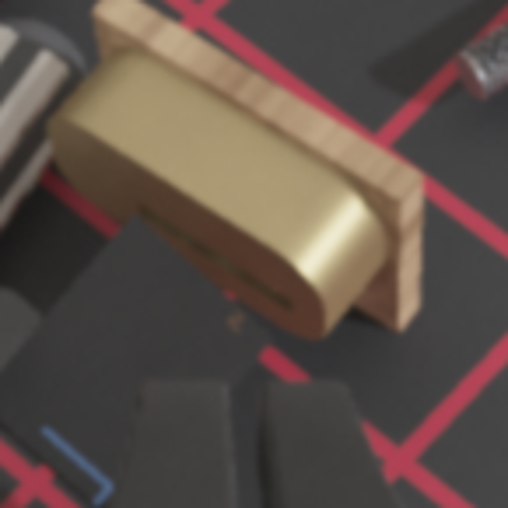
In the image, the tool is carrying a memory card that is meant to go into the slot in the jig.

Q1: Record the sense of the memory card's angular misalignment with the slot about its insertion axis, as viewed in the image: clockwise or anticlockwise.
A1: clockwise
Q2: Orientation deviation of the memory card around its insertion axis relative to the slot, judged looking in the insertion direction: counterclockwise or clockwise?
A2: clockwise
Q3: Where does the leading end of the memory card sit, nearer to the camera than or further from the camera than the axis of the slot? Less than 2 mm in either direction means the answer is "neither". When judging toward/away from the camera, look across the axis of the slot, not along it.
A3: nearer
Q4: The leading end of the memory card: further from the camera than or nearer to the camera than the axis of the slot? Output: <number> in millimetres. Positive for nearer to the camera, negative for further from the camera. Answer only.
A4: 8.2
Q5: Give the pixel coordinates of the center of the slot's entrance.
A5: [214, 257]
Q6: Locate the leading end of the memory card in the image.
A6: [203, 276]
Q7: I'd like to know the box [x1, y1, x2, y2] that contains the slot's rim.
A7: [138, 202, 292, 313]
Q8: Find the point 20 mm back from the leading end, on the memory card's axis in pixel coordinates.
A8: [106, 392]
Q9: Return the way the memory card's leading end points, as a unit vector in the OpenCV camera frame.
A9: [0.60, -0.72, 0.36]
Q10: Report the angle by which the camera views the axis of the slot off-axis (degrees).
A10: 70
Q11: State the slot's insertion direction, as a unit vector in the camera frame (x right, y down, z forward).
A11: [0.60, -0.72, 0.36]
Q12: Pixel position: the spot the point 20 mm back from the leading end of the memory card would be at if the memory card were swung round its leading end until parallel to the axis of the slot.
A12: [106, 392]
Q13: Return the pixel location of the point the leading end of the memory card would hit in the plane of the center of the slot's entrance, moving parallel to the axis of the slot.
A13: [231, 243]
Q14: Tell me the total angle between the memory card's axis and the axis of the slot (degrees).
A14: 0
